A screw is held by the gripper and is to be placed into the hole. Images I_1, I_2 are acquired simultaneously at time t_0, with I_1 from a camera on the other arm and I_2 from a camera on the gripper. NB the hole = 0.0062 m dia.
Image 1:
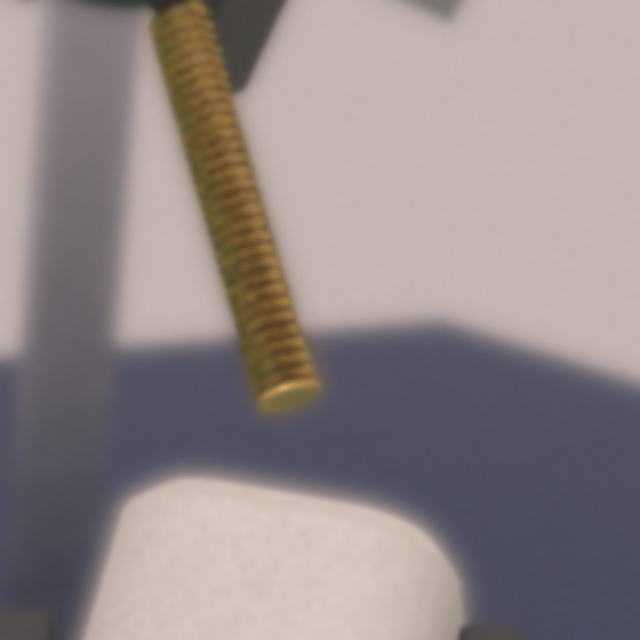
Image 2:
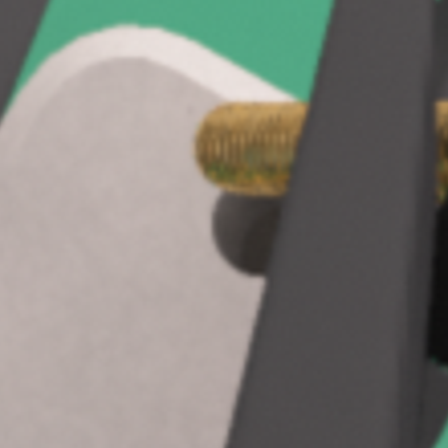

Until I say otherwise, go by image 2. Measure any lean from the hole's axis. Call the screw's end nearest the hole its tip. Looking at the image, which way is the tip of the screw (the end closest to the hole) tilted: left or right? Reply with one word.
left

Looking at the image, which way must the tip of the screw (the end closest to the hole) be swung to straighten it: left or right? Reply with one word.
right

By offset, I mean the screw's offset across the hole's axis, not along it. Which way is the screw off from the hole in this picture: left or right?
left

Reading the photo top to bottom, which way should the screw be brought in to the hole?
Toward the bottom

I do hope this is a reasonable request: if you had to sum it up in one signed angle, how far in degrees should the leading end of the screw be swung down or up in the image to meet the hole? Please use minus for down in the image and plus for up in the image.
-6°

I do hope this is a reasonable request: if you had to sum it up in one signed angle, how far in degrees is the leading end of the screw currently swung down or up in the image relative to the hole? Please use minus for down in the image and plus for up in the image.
+6°

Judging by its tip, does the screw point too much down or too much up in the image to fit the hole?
up
